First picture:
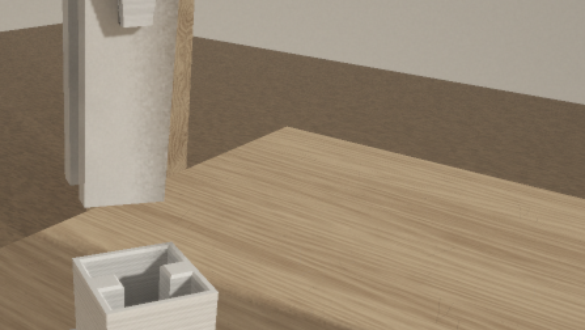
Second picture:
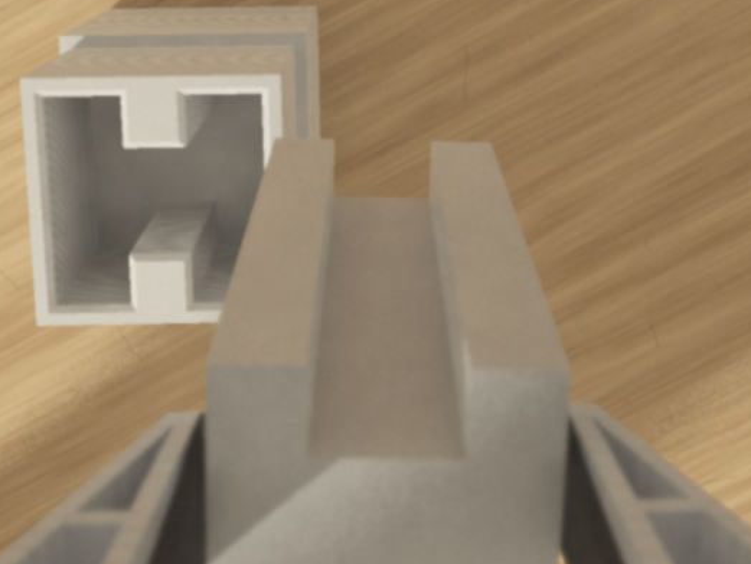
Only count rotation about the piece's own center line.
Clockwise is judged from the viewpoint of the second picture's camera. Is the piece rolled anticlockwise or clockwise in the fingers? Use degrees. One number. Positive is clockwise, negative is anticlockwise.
2
